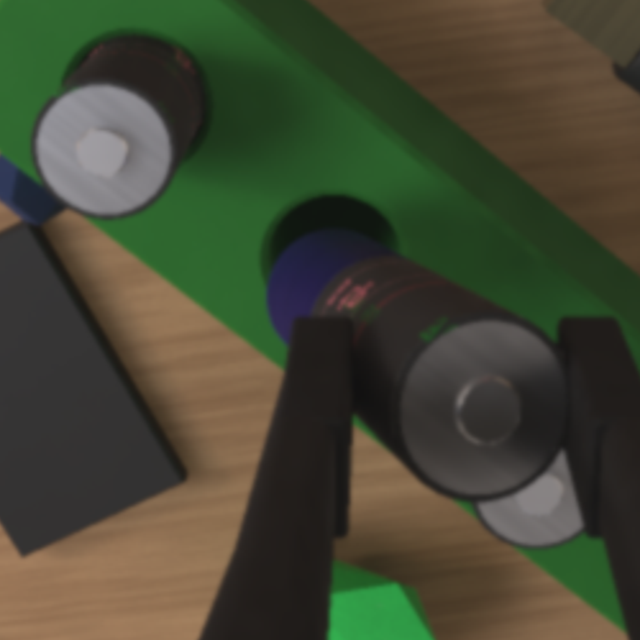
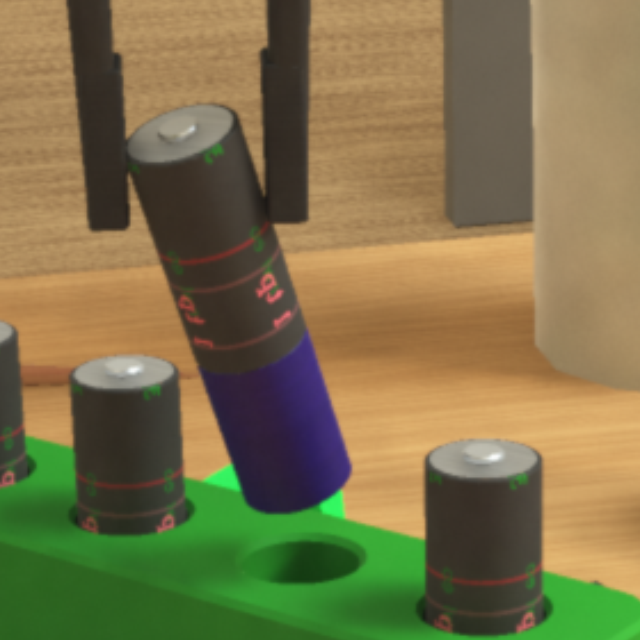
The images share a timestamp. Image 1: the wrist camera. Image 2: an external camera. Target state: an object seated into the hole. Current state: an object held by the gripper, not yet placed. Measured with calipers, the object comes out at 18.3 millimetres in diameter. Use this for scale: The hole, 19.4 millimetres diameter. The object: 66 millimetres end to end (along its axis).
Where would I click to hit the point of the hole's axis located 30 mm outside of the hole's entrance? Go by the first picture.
[327, 340]

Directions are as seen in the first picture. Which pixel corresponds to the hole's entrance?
[334, 260]

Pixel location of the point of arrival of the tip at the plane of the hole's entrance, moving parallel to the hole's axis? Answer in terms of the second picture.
[300, 557]

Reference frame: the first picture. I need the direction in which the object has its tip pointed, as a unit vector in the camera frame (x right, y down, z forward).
[-0.25, -0.08, 0.96]

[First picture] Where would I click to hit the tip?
[332, 294]

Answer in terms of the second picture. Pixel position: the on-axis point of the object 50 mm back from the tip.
[208, 218]

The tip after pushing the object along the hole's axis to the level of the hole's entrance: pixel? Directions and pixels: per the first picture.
[335, 262]

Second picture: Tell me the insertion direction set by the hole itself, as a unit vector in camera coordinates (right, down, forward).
[0.02, 0.92, 0.39]

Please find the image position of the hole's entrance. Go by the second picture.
[300, 557]

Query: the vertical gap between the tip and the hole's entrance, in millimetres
13 mm

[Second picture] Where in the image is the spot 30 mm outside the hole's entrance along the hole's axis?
[295, 384]

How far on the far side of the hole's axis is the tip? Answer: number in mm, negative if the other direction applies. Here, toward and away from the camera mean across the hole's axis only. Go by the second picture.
0

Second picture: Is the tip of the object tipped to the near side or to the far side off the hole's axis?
Far side

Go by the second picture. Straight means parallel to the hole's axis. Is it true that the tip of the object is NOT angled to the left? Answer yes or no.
yes

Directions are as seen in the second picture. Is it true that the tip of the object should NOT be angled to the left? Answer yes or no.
no

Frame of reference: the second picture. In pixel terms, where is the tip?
[297, 482]

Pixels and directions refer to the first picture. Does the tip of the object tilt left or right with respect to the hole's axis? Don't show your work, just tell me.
Left

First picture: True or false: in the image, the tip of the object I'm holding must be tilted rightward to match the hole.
True
